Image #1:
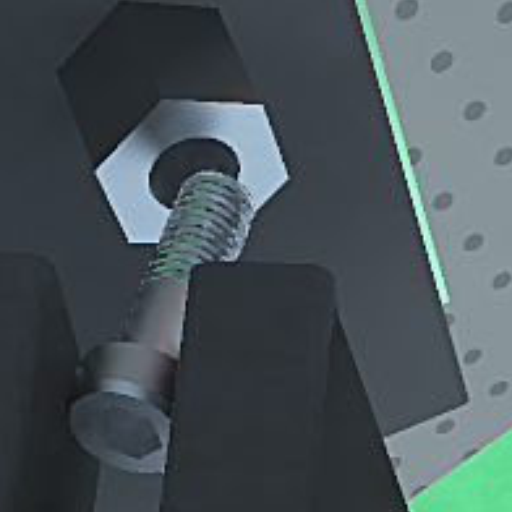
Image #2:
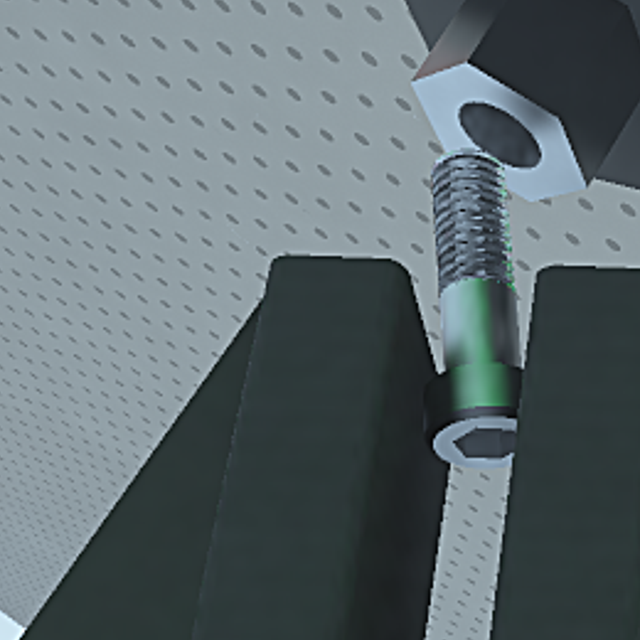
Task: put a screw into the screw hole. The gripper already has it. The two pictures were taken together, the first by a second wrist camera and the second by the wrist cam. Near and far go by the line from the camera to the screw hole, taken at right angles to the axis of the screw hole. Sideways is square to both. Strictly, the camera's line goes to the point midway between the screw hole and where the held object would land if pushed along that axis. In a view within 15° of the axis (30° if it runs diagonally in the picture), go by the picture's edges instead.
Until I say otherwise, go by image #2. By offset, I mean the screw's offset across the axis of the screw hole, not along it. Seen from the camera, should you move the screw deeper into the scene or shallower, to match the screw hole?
Shallower
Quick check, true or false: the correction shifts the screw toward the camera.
True
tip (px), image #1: (218, 199)
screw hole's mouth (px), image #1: (194, 175)
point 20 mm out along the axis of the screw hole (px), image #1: (287, 395)
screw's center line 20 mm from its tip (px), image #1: (127, 429)
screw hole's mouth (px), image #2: (499, 135)
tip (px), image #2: (468, 170)
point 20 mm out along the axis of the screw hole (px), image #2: (349, 372)
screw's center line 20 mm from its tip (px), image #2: (488, 438)
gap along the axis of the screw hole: 3.1 mm
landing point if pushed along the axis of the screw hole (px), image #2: (490, 135)
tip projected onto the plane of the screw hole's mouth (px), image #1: (205, 167)
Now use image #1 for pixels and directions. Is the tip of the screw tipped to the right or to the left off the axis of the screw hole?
right
